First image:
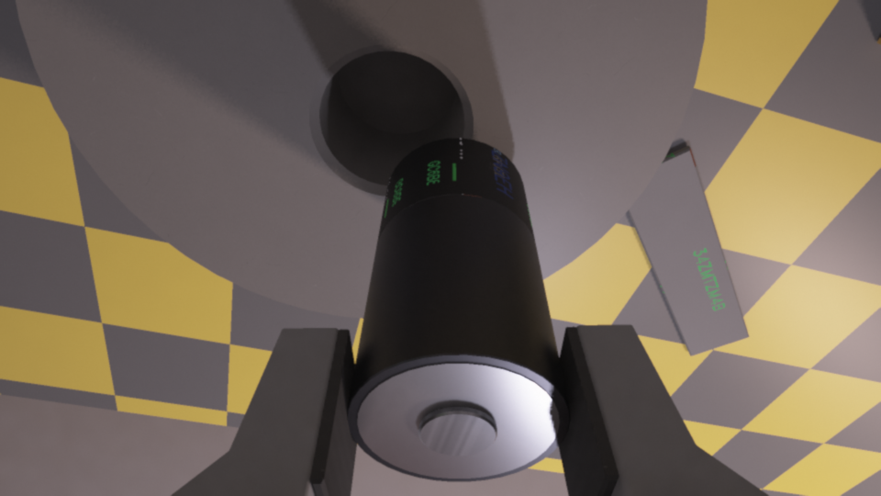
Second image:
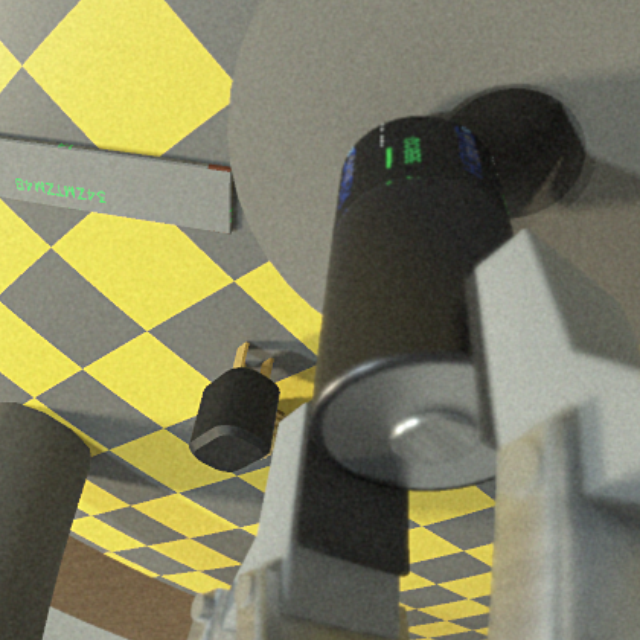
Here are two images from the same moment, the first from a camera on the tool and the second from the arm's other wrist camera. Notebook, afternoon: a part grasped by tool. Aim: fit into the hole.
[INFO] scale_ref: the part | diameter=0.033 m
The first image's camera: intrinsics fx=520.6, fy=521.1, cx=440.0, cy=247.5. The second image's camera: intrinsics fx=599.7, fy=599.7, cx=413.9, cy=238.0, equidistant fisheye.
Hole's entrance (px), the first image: (391, 128)
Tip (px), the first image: (455, 200)
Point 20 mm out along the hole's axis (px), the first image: (385, 172)
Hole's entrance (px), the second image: (513, 162)
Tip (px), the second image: (419, 185)
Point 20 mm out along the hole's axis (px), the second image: (528, 216)
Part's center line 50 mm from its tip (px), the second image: (430, 372)
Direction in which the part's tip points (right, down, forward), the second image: [-0.03, -0.61, 0.79]
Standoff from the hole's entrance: 8 mm
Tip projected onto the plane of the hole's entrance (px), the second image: (418, 166)
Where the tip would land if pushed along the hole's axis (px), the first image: (454, 183)
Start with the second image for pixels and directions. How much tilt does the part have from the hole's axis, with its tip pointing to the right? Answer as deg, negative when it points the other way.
-1
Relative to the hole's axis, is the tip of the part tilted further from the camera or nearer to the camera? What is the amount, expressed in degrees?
Further, 1 deg
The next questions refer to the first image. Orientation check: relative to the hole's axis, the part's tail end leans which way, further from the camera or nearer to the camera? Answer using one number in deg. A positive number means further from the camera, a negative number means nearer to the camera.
0
